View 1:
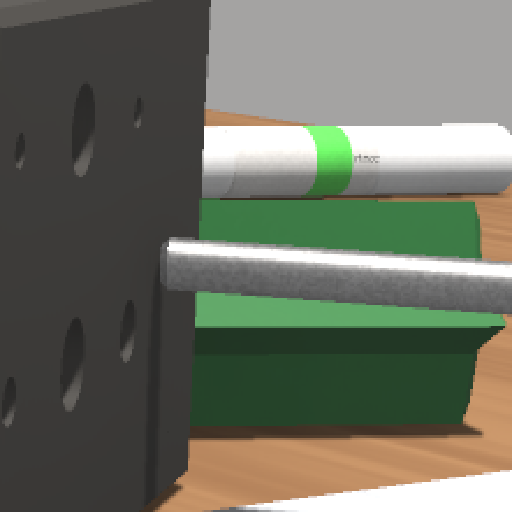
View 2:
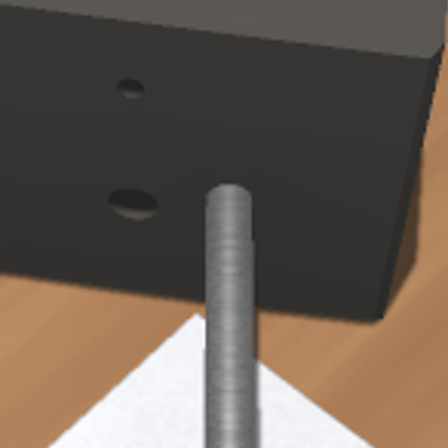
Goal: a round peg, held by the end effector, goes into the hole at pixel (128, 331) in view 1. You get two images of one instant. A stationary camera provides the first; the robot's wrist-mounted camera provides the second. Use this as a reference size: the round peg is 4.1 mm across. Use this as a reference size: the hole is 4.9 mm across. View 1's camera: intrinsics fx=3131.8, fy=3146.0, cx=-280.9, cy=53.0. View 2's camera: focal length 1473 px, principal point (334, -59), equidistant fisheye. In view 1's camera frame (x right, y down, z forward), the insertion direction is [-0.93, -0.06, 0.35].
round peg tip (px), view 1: (161, 262)
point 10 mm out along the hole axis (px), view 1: (256, 343)
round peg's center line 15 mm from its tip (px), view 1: (352, 276)
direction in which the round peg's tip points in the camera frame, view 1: [-0.97, -0.06, 0.23]
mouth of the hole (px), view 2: (133, 203)
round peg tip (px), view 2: (229, 192)
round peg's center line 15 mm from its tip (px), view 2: (229, 334)
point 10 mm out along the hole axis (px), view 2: (114, 292)
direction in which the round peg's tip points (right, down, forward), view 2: [-0.04, -0.70, 0.71]
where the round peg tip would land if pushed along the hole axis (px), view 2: (229, 190)
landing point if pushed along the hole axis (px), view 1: (157, 262)
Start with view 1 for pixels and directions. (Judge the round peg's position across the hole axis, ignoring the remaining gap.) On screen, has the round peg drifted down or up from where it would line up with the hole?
Up
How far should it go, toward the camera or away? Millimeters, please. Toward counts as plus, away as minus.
+8.3 mm
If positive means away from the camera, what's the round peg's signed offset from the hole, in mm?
+8.3 mm
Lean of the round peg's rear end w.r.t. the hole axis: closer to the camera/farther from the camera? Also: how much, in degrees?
7° farther
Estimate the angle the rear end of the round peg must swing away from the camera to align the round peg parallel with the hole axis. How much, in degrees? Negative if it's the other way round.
-7
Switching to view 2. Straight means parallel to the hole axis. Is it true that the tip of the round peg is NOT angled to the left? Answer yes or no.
no
